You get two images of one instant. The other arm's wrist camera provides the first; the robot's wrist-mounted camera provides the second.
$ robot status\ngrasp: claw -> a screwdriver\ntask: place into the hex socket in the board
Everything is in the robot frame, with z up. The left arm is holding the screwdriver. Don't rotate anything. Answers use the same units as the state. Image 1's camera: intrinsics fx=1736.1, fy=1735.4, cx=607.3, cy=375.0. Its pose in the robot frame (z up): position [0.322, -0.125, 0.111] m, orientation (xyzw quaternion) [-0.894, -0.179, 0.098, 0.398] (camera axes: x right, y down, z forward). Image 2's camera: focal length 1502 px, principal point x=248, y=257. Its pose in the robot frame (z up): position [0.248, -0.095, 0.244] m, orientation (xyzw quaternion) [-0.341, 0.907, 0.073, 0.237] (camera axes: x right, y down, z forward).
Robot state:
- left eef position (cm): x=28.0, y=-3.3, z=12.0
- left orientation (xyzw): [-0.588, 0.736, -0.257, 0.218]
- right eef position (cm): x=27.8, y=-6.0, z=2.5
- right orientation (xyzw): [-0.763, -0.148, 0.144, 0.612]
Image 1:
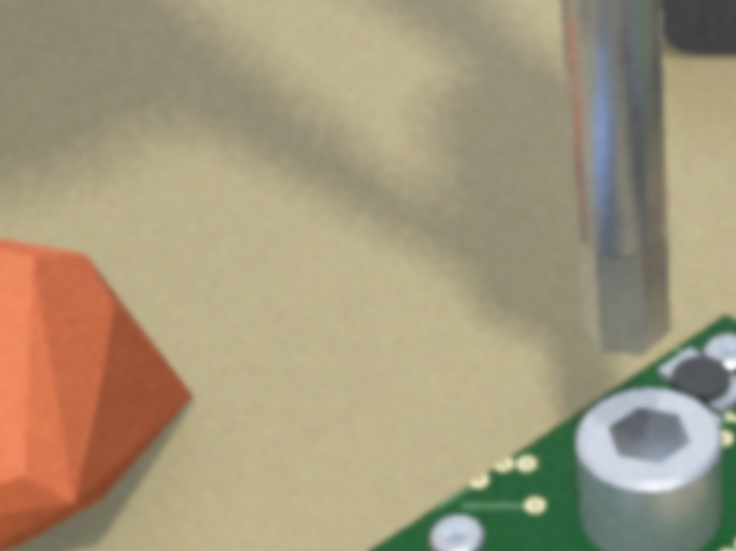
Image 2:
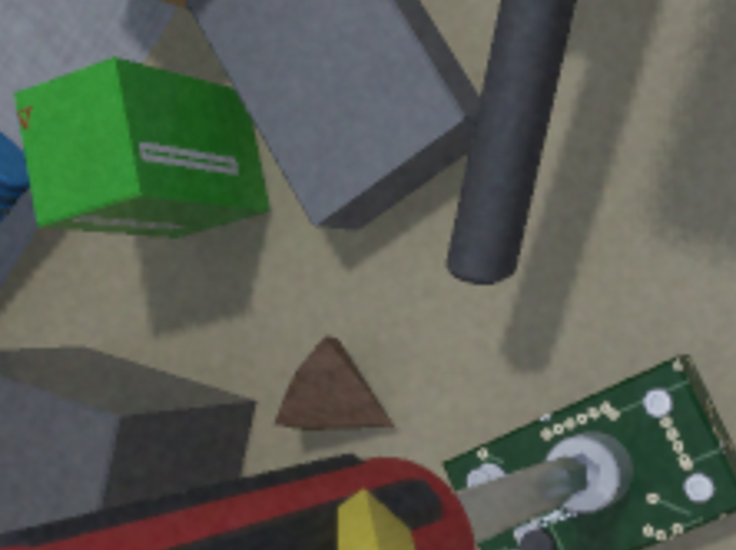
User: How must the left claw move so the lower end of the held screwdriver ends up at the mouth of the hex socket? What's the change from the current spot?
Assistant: x=0.1, y=0.2, z=-1.2

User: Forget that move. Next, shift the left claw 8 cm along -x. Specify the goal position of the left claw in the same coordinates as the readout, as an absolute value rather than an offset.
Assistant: x=20.0, y=-3.3, z=12.0
